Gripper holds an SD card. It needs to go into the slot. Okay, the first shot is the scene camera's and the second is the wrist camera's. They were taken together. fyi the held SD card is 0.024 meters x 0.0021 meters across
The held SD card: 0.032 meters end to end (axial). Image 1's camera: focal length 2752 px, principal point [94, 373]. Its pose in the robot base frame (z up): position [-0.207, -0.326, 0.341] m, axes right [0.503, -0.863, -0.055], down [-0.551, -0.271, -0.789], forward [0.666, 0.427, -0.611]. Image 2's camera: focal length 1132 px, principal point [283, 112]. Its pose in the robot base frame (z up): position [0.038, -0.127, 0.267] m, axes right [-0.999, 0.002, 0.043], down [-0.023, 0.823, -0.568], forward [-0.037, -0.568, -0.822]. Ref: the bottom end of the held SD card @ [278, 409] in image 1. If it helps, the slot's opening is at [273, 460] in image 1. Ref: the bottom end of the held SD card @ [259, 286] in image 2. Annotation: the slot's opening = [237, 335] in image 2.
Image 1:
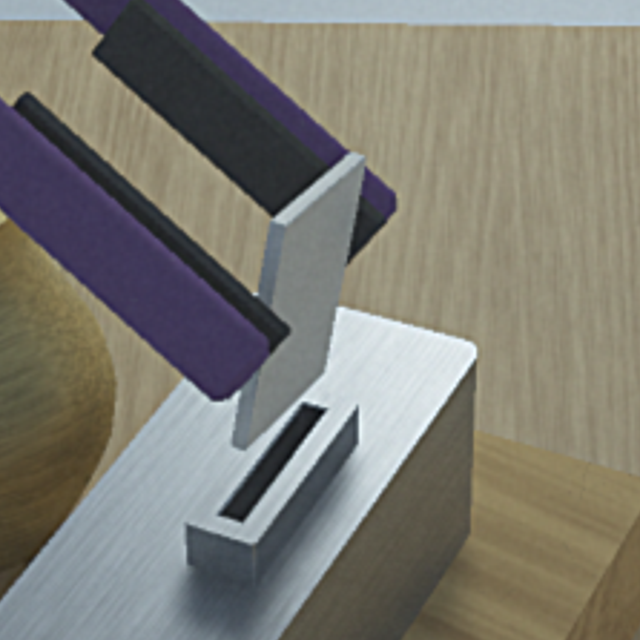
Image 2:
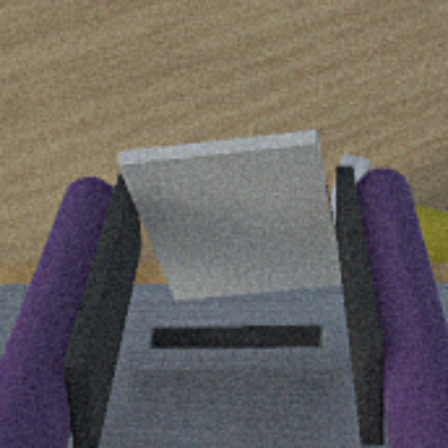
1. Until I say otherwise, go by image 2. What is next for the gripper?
Swing the SD card's back end 11 degrees right and 5 degrees towards the camera, pivoting on its bottom. Move the SD card 0.0029 m left and 0.0025 m towards the camera. Then slide it straight in.
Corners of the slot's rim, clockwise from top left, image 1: [303, 402], [326, 409], [242, 521], [218, 514]
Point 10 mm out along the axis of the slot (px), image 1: [272, 400]
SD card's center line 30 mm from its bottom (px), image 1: [317, 202]
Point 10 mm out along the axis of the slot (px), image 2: [238, 306]
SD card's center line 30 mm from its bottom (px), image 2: [219, 156]
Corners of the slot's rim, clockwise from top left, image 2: [151, 325], [322, 324], [323, 345], [151, 347]
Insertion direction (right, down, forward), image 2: [-0.04, 0.57, 0.82]
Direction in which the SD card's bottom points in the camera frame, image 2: [0.14, 0.64, 0.76]
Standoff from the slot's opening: 0.0115 m
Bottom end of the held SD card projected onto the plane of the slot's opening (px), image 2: [257, 320]
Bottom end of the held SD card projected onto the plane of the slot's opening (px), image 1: [279, 478]
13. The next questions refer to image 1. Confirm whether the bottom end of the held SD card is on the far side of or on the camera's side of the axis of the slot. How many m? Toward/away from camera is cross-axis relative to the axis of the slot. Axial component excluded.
Camera's side, 0.0037 m
